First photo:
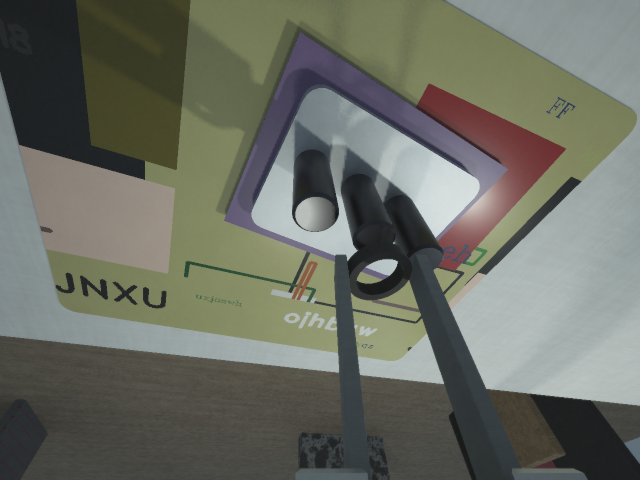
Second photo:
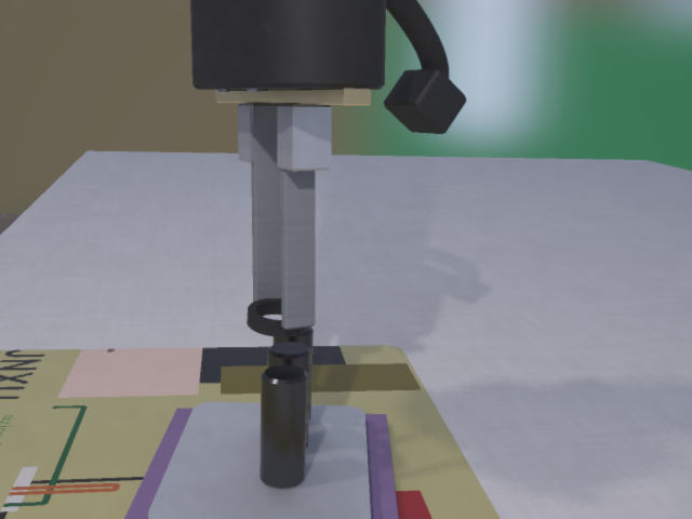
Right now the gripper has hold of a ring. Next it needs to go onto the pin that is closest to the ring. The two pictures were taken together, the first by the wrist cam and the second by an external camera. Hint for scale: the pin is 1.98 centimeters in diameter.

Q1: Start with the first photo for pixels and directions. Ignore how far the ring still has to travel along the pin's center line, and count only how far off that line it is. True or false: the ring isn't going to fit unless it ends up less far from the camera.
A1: True
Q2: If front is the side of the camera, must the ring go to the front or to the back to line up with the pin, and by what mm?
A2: To the front, 4.6 mm.
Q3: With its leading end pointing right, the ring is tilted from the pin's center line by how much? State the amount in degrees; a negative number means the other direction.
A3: -7
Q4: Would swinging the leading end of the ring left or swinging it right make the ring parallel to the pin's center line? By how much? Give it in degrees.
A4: 7 degrees right
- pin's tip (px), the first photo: [374, 239]
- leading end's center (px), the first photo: [374, 266]
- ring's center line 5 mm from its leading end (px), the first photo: [378, 274]
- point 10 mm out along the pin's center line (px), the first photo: [379, 254]
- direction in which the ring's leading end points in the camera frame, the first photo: [-0.18, -0.61, 0.77]
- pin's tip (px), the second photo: [289, 347]
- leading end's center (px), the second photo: [277, 324]
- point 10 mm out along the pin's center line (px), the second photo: [289, 327]
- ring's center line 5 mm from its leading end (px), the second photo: [278, 313]
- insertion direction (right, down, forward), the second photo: [-0.04, 0.97, 0.23]
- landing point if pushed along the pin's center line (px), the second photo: [276, 348]
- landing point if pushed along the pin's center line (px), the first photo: [369, 249]
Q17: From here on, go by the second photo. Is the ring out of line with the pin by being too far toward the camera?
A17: Yes
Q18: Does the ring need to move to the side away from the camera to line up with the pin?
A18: Yes
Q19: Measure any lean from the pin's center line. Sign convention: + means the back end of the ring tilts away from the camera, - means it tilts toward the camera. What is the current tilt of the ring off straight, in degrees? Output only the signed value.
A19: -6
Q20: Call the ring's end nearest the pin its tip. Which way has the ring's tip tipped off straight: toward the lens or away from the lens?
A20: Away from the lens, by 6°.
